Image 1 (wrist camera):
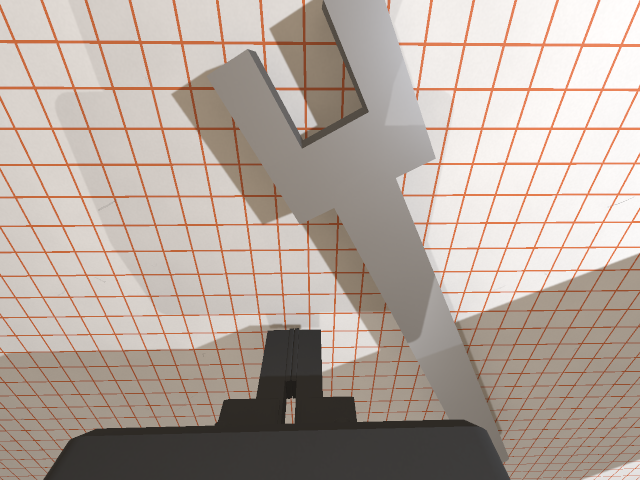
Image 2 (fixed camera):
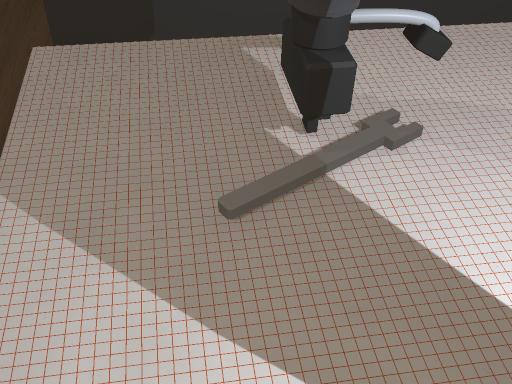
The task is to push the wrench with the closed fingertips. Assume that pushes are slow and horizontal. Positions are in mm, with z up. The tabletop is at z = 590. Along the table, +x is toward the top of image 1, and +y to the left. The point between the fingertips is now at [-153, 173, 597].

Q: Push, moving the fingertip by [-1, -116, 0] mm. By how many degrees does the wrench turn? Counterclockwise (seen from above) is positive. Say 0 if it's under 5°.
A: 20

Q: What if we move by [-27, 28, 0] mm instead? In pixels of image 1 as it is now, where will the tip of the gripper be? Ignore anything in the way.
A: [242, 375]

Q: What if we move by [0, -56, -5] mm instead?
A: [411, 326]
